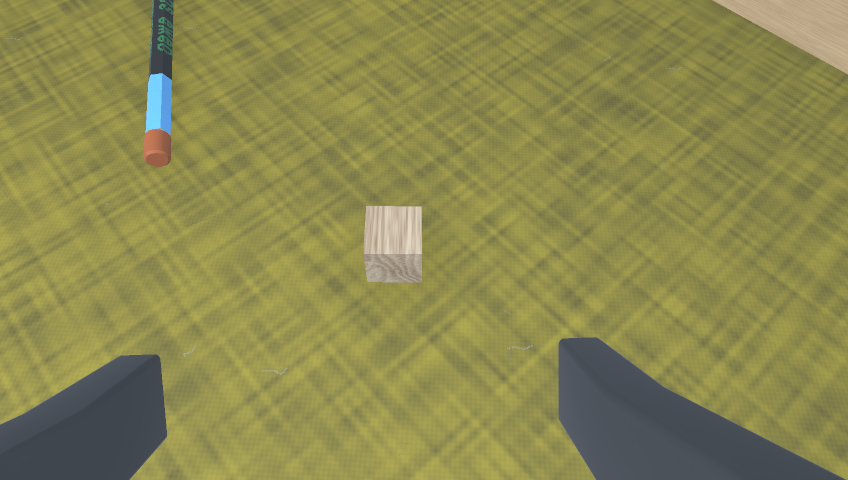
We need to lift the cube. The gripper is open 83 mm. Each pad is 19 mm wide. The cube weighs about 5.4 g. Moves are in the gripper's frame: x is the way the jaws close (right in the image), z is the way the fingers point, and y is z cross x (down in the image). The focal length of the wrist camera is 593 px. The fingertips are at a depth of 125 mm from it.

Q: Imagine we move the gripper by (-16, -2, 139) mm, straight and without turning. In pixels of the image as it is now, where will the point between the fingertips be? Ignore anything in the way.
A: (346, 269)

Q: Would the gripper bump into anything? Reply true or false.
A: true
